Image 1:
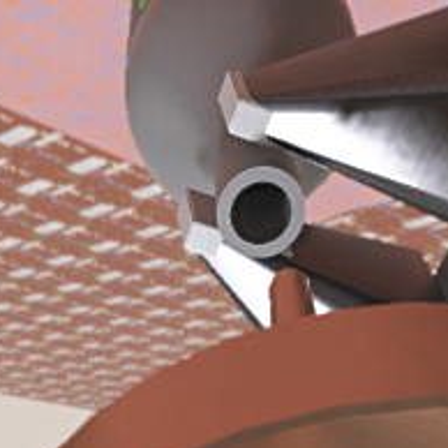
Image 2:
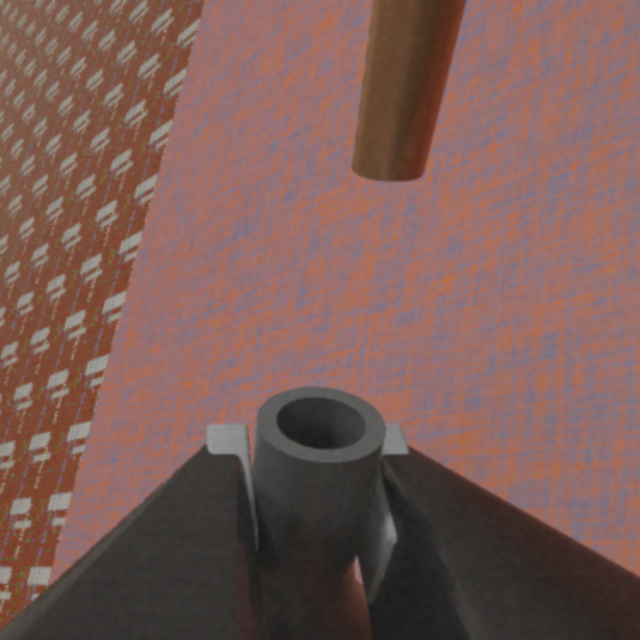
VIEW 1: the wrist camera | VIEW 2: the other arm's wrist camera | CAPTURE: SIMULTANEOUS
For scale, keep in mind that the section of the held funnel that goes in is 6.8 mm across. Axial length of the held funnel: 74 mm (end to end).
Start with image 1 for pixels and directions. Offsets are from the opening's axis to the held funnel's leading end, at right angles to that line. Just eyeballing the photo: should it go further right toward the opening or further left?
It should go further left.
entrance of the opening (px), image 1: [260, 213]
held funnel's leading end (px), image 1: [288, 289]
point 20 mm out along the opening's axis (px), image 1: [270, 279]
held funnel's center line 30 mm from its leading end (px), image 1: [311, 424]
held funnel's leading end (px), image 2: [387, 169]
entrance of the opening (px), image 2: [320, 422]
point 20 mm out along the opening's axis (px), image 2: [353, 222]
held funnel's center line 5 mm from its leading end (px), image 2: [401, 95]
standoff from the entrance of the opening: 24.5 mm
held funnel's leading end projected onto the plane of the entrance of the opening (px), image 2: [338, 430]
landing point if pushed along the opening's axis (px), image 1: [274, 206]
